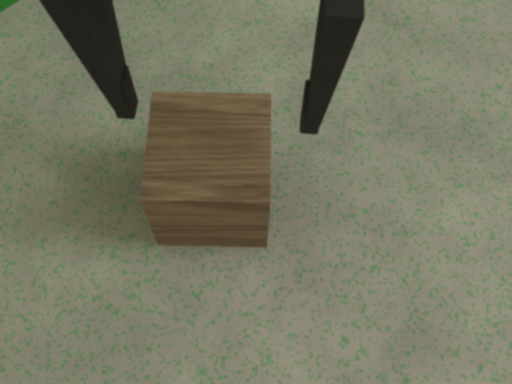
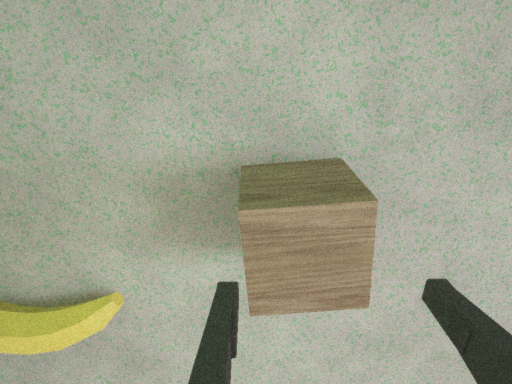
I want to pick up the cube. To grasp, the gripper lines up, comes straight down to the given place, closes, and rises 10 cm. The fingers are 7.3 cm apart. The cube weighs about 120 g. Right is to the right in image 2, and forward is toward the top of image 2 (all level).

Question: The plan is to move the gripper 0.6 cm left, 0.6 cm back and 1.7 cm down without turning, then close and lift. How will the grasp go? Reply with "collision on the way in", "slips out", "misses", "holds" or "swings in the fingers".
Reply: misses
